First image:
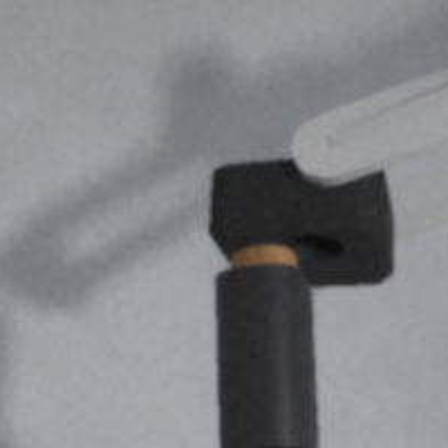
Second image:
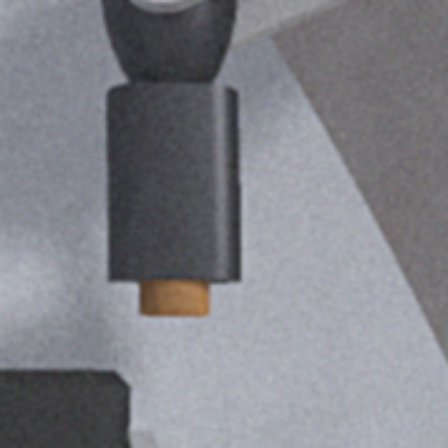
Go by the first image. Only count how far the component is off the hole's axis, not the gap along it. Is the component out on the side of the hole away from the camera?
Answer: No

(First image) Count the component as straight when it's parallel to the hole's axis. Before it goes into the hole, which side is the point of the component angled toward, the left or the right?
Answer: It's angled toward the left.

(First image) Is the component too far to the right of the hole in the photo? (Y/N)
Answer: N
